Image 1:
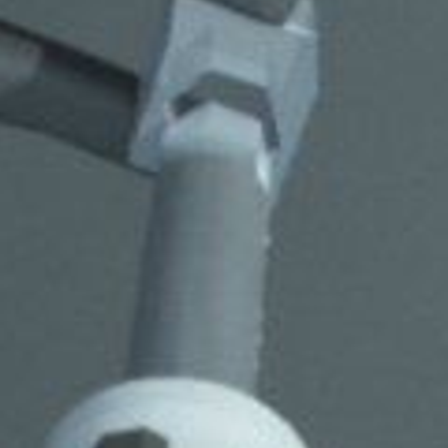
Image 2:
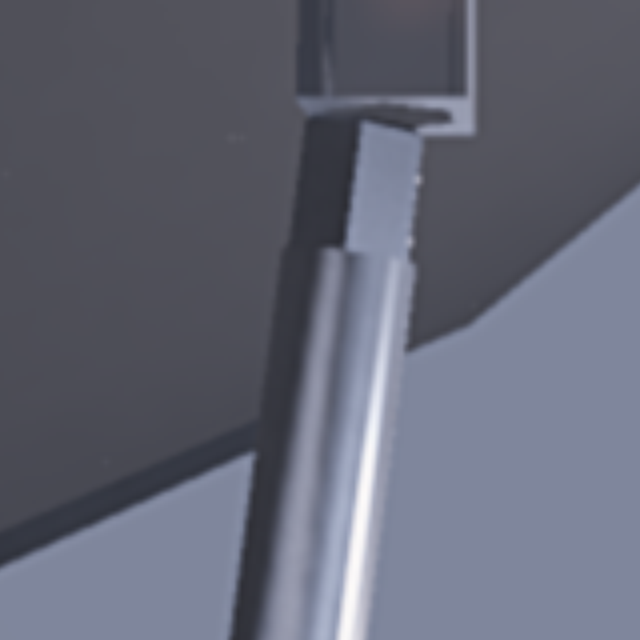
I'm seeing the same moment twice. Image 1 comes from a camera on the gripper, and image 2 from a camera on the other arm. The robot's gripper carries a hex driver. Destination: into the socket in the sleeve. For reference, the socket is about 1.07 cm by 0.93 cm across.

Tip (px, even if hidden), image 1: [216, 147]
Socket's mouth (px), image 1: [222, 126]
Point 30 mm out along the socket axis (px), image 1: [214, 274]
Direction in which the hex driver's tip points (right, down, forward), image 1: [0.05, -0.65, 0.76]
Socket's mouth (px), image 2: [390, 117]
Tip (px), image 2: [365, 125]
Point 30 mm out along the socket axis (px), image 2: [387, 520]
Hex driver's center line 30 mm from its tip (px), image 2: [312, 525]
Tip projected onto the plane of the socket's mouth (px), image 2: [366, 117]
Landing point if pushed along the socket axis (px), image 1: [216, 145]

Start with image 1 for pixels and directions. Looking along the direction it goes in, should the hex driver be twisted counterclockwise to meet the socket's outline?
Yes.

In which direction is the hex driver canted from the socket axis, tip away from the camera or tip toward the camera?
Toward

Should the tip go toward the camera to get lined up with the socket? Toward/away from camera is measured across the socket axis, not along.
Yes

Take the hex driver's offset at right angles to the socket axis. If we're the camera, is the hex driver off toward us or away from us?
away from us

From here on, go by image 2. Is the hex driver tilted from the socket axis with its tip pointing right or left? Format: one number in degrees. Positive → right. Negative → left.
7

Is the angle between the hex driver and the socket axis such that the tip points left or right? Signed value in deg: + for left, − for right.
-7
